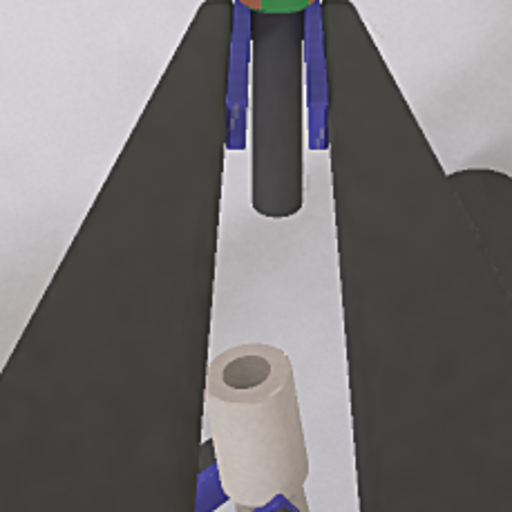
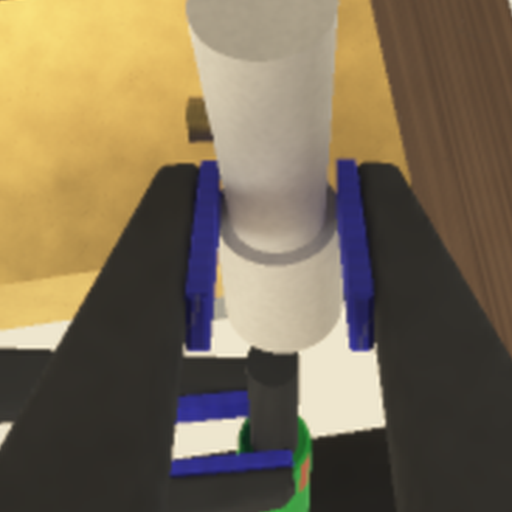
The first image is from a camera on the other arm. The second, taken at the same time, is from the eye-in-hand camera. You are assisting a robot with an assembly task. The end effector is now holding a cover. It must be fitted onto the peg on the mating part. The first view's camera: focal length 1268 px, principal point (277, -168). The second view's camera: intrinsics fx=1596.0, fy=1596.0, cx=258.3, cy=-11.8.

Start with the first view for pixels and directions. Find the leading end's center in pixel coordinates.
(246, 371)

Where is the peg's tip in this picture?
(277, 203)

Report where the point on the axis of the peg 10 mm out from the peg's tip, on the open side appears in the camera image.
(277, 273)

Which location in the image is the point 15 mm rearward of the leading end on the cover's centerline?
(264, 468)

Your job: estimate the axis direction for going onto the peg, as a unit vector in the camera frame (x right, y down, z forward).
[0.00, -0.96, -0.29]

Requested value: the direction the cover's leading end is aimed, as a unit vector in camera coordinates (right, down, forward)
[-0.15, -0.95, -0.26]

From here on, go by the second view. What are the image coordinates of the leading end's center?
(284, 302)

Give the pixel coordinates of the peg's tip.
(272, 360)

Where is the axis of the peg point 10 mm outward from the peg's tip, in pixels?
(272, 326)

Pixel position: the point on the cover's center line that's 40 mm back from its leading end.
(264, 37)

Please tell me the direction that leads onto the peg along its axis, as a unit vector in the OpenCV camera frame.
[0.01, 0.57, 0.82]

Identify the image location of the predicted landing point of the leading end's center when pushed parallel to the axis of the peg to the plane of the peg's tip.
(284, 393)

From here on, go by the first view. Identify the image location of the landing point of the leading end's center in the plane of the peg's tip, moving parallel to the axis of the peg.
(244, 198)

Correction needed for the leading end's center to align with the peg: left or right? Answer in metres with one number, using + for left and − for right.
-0.0039

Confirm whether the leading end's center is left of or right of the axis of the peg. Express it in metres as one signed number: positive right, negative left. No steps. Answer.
-0.0039

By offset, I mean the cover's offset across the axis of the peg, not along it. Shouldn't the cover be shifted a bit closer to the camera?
Yes

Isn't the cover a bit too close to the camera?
No

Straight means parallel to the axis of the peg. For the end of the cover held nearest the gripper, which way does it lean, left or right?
right

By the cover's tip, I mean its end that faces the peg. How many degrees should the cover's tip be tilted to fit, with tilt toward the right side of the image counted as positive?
9°

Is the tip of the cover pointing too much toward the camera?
No

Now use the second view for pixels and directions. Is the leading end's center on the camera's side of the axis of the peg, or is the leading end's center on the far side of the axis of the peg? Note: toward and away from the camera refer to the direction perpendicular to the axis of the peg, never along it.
Camera's side

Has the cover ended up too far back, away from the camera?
No
